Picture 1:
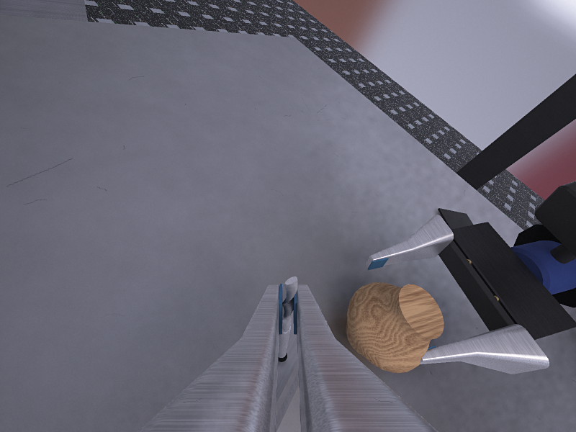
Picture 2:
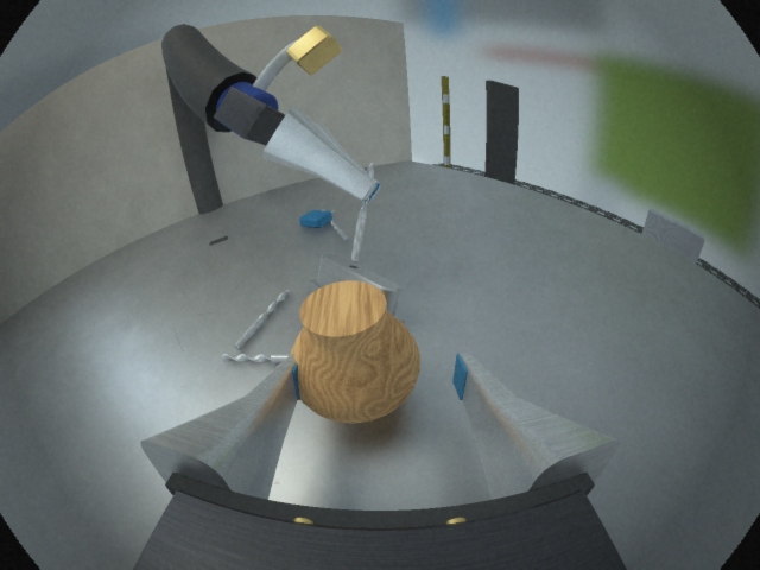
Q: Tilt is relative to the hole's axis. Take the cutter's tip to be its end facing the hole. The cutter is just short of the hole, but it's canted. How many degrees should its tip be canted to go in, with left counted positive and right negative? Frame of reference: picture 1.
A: -3°

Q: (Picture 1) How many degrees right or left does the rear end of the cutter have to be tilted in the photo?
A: 3° left.

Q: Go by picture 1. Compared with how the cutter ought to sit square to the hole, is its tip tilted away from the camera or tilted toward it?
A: Away from the camera

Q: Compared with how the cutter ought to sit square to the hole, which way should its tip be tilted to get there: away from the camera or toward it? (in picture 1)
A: Toward it
